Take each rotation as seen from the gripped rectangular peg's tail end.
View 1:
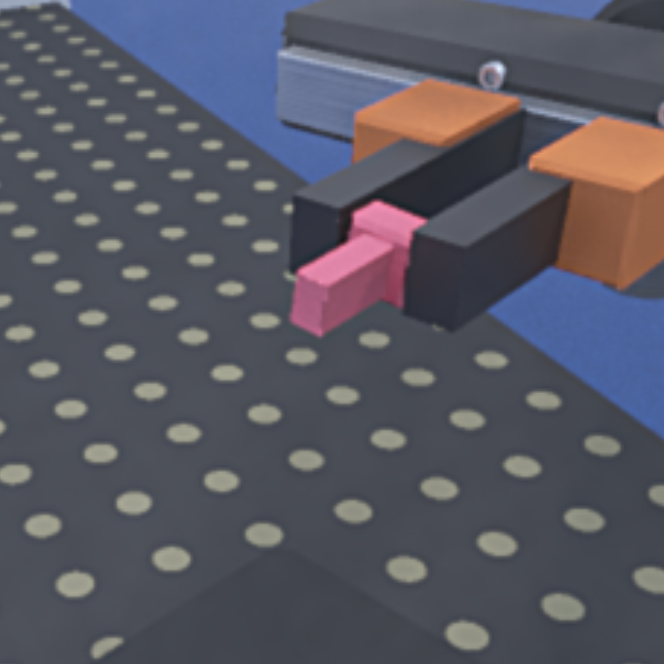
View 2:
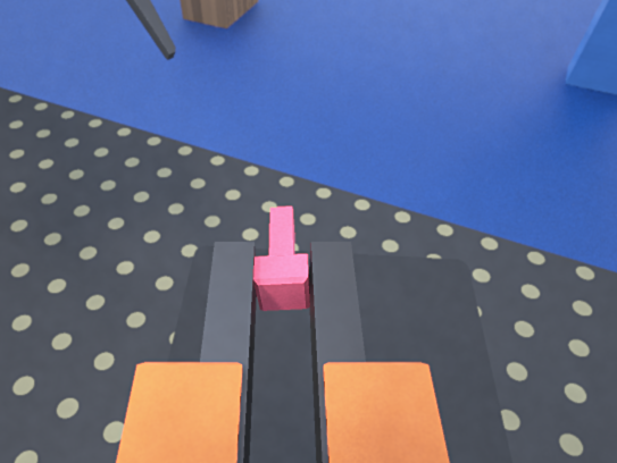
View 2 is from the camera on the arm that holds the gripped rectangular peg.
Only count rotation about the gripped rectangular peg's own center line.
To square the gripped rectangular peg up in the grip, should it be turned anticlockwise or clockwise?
clockwise
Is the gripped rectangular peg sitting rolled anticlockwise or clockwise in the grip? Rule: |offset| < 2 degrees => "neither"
anticlockwise
